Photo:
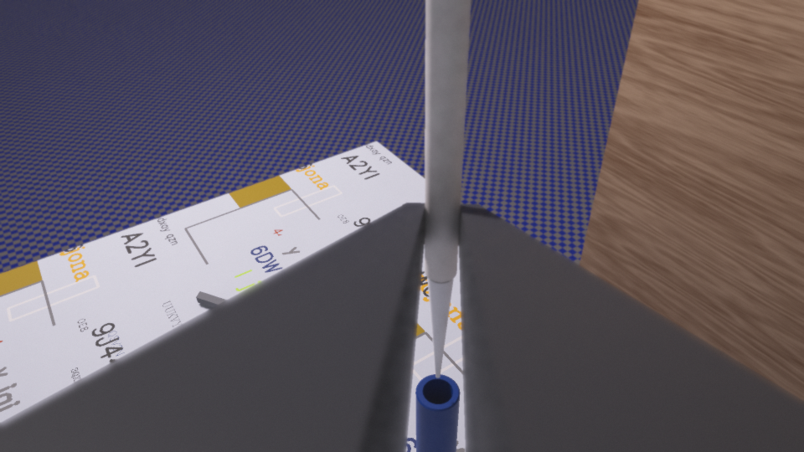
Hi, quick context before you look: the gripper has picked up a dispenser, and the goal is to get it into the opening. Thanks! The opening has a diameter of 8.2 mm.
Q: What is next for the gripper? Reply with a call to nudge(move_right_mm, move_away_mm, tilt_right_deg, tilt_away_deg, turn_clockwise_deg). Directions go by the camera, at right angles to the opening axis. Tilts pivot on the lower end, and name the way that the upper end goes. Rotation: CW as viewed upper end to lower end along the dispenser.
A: nudge(0.1, -0.3, 0, 0, 0)
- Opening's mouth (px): (437, 391)
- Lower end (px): (437, 376)
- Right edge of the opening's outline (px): (453, 392)
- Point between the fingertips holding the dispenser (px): (442, 218)
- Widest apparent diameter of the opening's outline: 31 px
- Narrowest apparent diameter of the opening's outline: 25 px
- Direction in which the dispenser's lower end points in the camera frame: [0.02, 0.78, 0.62]
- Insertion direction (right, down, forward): [0.02, 0.78, 0.62]
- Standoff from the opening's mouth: 6.1 mm
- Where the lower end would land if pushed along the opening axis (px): (437, 390)
